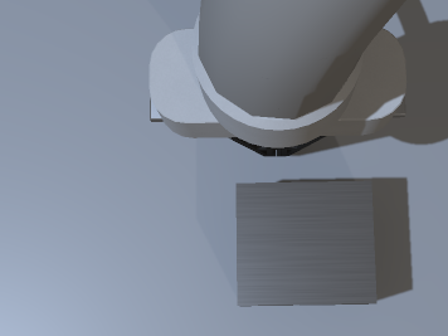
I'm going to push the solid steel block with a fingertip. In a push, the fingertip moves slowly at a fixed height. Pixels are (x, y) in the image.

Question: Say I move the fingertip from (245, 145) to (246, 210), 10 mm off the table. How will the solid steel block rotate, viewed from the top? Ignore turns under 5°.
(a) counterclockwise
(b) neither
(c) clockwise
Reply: a
